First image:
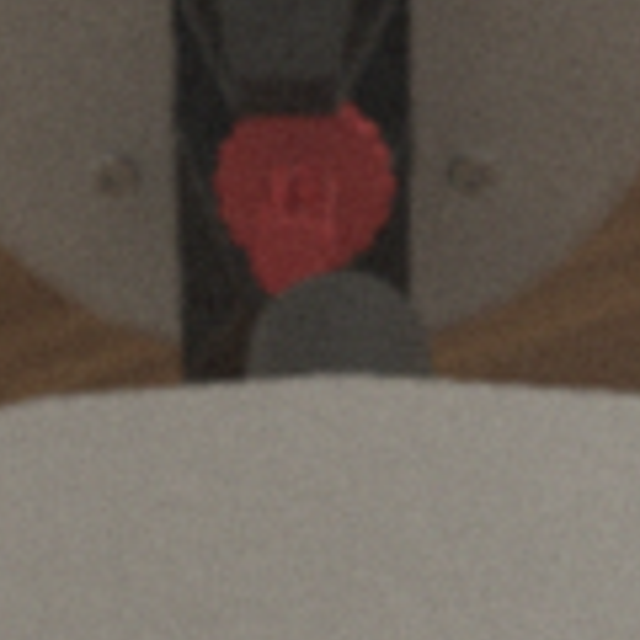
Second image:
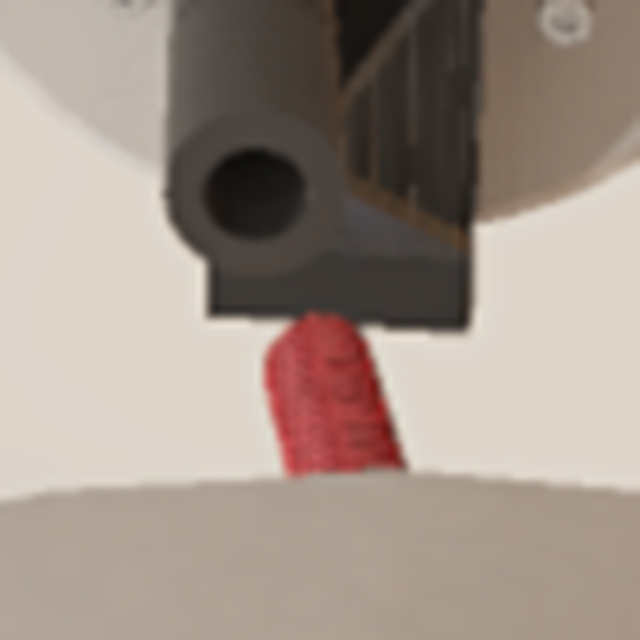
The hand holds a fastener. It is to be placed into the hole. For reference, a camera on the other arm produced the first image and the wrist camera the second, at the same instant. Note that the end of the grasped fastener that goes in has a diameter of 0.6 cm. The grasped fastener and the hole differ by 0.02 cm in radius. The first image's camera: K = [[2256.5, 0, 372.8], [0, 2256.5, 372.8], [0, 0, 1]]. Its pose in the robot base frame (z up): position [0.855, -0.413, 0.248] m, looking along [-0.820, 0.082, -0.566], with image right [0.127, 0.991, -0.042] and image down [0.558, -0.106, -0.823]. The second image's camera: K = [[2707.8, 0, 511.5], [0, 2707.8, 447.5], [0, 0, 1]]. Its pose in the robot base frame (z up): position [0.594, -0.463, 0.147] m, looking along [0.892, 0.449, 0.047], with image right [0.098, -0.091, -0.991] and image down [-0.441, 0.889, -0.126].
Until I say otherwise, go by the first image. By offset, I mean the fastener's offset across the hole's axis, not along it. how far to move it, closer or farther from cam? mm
closer, 3.0 mm
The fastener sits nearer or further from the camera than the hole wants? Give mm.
Further, 3.0 mm.
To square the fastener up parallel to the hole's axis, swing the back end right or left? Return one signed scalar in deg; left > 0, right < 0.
1
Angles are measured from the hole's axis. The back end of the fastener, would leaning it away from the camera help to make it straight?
No
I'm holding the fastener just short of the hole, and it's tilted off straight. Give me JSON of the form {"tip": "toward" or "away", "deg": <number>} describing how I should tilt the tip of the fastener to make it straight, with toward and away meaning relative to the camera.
{"tip": "away", "deg": 7}
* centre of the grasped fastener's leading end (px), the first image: (292, 259)
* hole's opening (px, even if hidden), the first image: (340, 356)
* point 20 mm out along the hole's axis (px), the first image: (339, 243)
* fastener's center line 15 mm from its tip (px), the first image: (299, 214)
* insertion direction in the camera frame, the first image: [0.02, 0.39, -0.92]
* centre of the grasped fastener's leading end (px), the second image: (317, 363)
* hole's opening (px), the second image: (255, 194)
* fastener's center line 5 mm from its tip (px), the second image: (331, 416)
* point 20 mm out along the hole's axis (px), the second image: (258, 371)
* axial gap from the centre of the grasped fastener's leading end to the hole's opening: 24.9 mm
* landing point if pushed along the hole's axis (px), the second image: (304, 142)
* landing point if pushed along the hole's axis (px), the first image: (285, 400)
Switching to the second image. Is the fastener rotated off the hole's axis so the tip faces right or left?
left
